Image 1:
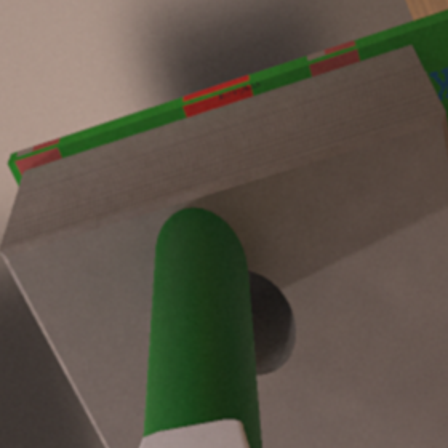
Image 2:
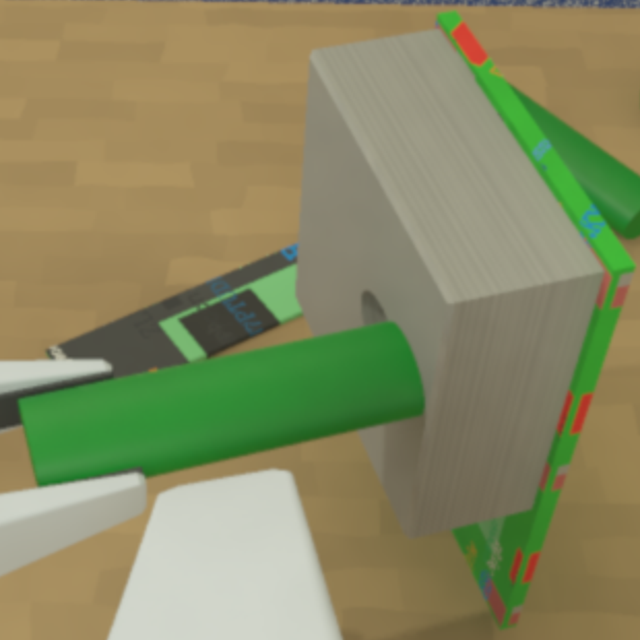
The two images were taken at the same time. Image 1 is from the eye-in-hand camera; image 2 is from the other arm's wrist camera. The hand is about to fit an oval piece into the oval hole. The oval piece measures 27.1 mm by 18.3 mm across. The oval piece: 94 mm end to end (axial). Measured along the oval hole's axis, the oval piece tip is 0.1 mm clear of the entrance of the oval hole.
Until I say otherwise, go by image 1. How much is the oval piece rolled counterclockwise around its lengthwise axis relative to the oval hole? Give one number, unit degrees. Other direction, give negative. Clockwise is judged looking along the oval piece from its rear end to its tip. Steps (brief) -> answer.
Across its tip, its midline runs from [158, 275] to [245, 258]
Matched to the oval hole, that would run from [159, 279] to [244, 254]
So it's rolled about 6° clockwise
Final answer: -6
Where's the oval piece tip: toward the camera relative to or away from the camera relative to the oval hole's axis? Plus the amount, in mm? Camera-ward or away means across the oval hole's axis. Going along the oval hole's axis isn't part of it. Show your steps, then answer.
Image 1: tip at [202, 266], oval hole at [250, 324]
Image 2: tip at [404, 368], oval hole at [379, 334]
Let g be the gap along the axis, d the offset away from image 1's camera, and s the offset to the right in image 1
s ≈ -9.4 mm
In image 1 it looks -12.4 mm out along the axis: 0.57 g + 0.82 d + 0.03 s = -12.4
In image 2 it looks -4.4 mm out along the axis: 0.95 g + 0.13 d + 0.28 s = -4.4
Solving: g = 0.2 mm, d = -14.9 mm
Final answer: toward, 14.9 mm
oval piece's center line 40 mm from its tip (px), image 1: [203, 389]
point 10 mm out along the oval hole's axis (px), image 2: [342, 342]
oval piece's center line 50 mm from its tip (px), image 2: [209, 410]
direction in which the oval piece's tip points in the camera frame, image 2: [0.96, -0.21, 0.19]
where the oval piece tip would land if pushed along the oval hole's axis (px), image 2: [405, 367]
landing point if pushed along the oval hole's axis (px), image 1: [202, 266]
